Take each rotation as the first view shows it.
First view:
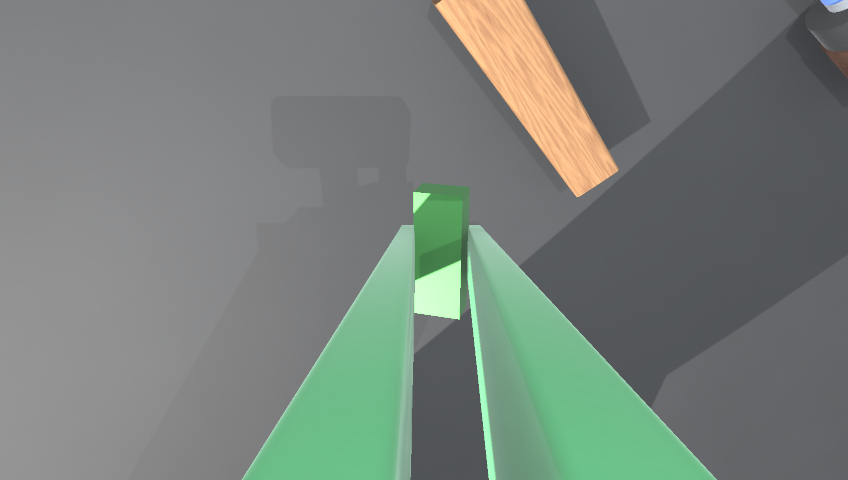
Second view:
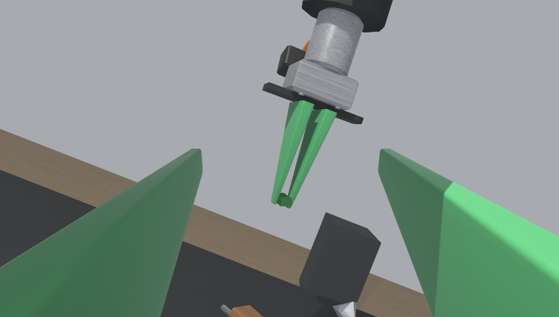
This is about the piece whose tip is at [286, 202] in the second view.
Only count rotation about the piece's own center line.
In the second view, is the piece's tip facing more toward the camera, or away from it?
toward
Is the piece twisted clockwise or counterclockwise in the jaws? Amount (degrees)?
clockwise, 17°
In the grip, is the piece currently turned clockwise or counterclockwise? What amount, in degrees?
clockwise, 17°
